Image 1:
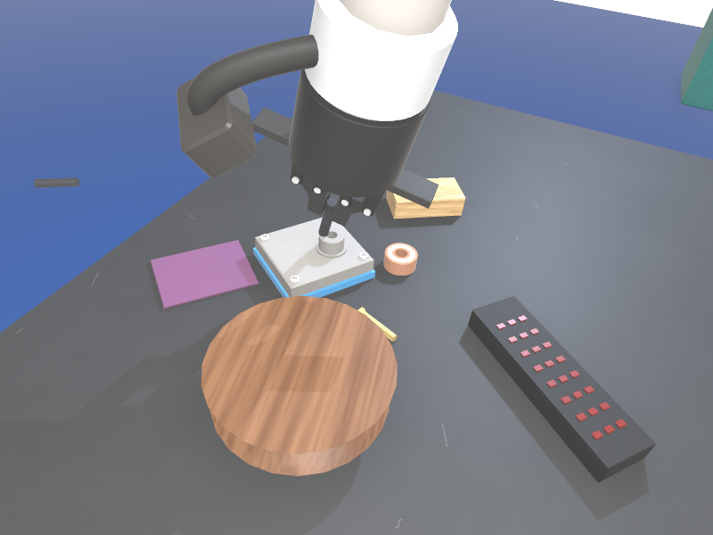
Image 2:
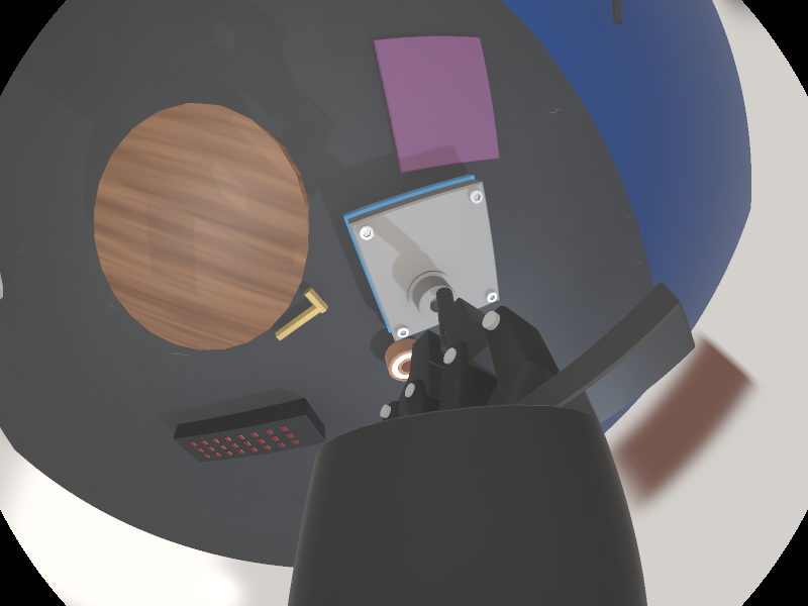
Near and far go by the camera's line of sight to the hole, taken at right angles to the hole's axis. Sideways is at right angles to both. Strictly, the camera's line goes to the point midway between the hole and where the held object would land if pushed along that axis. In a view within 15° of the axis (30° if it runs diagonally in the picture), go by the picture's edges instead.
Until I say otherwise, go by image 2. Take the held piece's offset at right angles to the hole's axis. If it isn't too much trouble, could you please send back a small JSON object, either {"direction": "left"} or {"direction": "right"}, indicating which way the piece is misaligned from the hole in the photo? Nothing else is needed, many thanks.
{"direction": "right"}

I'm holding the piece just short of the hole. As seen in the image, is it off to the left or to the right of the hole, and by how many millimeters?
To the right, 5 mm

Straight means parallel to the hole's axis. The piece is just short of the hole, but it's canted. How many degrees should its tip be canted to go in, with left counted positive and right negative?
+16°

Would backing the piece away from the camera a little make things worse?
No

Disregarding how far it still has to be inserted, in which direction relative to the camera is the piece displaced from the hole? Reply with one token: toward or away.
toward

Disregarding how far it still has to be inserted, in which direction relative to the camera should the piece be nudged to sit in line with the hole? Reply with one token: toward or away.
away
